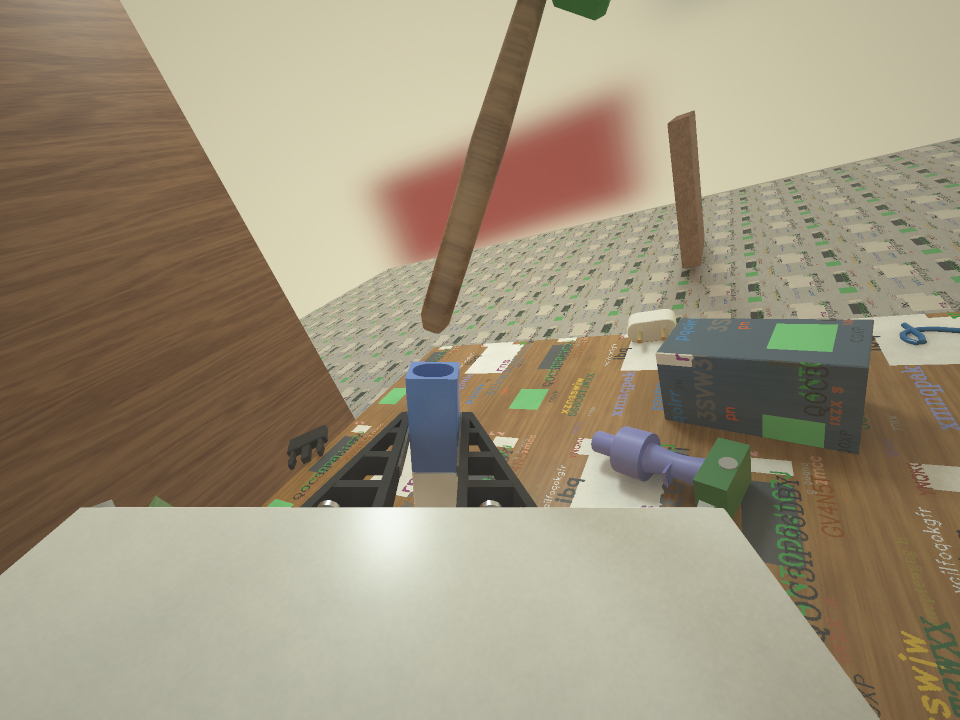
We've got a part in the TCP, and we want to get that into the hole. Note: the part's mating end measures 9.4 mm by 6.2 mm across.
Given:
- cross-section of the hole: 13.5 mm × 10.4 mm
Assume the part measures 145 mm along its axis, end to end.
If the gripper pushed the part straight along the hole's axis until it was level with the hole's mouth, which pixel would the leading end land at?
(433, 370)
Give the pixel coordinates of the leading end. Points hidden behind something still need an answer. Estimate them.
(431, 329)
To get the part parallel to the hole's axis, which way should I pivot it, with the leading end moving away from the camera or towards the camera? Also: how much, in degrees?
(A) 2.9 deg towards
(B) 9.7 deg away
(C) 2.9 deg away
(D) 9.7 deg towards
A
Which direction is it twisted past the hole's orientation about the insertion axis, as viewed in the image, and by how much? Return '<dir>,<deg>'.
clockwise,10.0
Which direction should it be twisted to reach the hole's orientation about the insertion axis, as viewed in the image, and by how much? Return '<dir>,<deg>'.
counterclockwise,10.0
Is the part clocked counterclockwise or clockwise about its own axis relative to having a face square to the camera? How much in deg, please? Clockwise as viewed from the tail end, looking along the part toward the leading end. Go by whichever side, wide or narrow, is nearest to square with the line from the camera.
Clockwise, 11.0 deg
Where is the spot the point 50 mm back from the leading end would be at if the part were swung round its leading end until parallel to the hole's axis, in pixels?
(424, 148)
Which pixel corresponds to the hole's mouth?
(433, 370)
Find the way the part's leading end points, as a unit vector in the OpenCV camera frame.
[-0.32, 0.87, 0.39]
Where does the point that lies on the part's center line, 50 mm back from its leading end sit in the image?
(483, 159)
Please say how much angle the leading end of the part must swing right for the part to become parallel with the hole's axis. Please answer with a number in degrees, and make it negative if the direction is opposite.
+17.9
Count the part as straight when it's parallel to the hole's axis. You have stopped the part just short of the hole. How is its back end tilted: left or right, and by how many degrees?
Right, 17.9°
